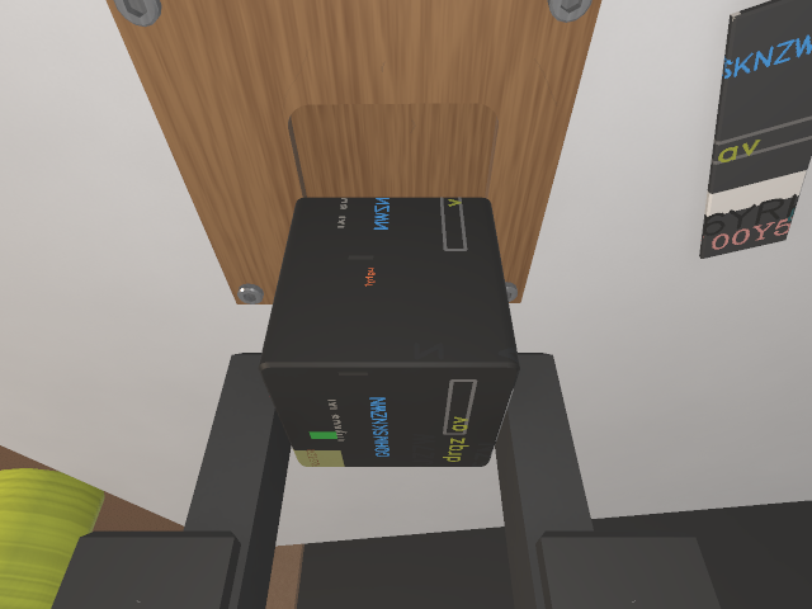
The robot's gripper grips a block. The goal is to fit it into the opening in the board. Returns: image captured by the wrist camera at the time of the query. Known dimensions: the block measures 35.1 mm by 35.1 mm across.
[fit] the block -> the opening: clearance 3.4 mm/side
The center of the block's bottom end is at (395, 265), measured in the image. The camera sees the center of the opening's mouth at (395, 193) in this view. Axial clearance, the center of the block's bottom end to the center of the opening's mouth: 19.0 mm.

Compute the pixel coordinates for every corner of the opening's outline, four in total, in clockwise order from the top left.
(283, 104), (502, 102), (478, 259), (316, 260)

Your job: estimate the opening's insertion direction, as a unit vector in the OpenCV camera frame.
[0.00, -0.77, 0.64]

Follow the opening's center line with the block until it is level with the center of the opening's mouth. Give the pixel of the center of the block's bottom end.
(396, 206)

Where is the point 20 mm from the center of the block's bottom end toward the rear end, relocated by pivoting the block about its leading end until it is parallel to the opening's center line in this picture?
(393, 345)

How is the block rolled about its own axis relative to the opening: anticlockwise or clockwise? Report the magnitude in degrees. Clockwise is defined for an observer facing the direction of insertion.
1° clockwise

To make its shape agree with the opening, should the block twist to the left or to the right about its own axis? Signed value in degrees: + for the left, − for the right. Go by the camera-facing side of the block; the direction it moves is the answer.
+1

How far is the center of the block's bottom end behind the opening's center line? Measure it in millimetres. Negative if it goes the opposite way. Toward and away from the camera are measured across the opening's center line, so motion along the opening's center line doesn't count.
+3.6

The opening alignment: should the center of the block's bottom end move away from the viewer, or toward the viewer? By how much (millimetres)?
3.6 mm toward

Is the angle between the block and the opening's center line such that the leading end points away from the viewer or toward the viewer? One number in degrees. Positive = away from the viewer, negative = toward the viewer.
0

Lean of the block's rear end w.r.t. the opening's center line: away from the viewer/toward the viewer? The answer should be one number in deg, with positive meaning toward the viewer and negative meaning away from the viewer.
0

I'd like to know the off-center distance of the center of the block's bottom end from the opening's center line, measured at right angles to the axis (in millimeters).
3.6
